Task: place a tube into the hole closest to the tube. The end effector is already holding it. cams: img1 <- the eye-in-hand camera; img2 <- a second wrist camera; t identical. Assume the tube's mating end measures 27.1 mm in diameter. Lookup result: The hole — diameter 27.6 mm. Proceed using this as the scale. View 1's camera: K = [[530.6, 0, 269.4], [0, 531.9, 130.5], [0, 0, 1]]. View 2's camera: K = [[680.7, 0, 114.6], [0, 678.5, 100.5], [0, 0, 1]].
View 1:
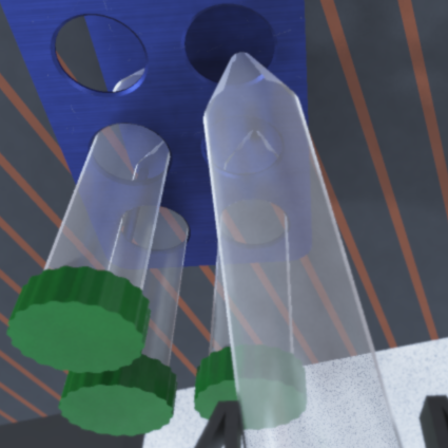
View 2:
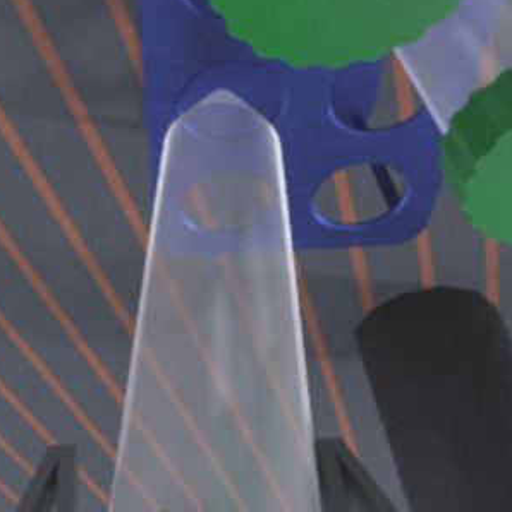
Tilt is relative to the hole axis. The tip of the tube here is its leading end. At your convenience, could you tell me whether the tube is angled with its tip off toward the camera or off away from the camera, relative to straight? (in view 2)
Away
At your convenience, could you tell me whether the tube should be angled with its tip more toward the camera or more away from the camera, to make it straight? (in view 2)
Toward
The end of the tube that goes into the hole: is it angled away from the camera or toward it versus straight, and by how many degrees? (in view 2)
Away from the camera, 11°
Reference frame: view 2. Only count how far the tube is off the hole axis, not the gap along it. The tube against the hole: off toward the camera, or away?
toward the camera
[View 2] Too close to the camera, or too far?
Too close.
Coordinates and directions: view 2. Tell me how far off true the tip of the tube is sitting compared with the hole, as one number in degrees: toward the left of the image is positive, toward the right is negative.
-6°
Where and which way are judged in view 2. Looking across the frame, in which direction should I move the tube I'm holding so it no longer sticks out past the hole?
To the right.
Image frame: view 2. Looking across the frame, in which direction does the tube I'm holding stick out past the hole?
To the left.
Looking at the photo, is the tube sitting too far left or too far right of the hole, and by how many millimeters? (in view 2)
Too far left, 2.5 mm
